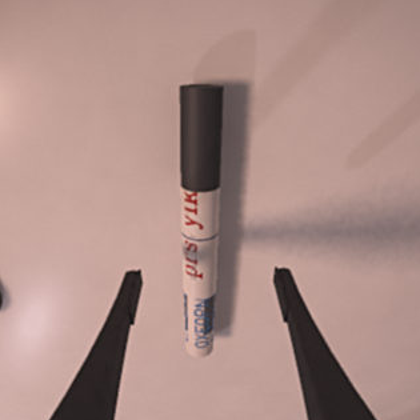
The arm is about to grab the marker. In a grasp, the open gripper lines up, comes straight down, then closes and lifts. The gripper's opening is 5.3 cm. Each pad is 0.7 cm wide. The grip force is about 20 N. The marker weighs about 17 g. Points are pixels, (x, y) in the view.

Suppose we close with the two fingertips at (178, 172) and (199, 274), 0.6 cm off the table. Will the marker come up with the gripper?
No.
